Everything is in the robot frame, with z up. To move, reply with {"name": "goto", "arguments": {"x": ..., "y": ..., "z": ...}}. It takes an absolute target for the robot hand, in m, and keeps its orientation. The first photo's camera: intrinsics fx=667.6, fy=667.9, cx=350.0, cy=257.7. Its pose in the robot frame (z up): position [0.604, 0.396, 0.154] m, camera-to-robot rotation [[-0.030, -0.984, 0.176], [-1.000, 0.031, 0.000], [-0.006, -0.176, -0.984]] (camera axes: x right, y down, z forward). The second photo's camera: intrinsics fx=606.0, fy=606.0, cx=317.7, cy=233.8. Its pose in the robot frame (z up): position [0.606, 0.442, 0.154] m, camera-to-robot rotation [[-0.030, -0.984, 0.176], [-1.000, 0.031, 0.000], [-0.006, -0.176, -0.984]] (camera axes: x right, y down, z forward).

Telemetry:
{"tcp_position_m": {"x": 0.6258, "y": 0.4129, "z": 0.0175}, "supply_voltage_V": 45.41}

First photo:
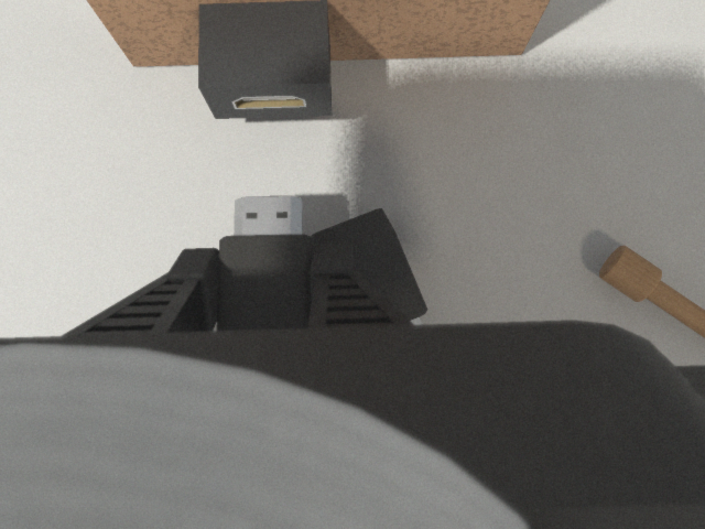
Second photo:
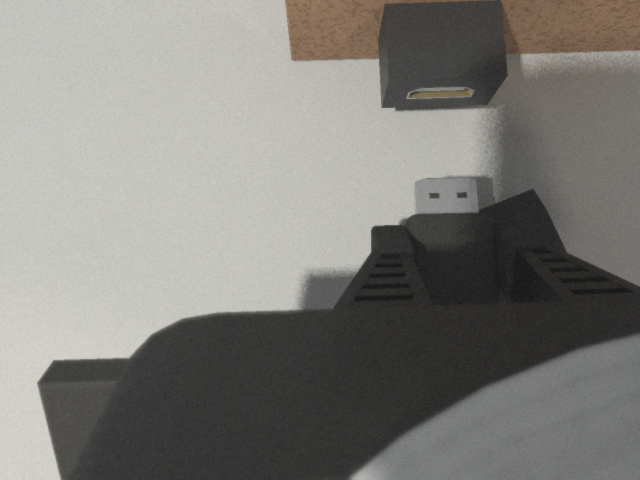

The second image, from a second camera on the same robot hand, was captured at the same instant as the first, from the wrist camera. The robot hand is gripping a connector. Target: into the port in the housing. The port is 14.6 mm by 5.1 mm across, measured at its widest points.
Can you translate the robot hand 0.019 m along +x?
{"name": "goto", "arguments": {"x": 0.6448, "y": 0.4129, "z": 0.0175}}
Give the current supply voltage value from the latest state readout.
45.41 V
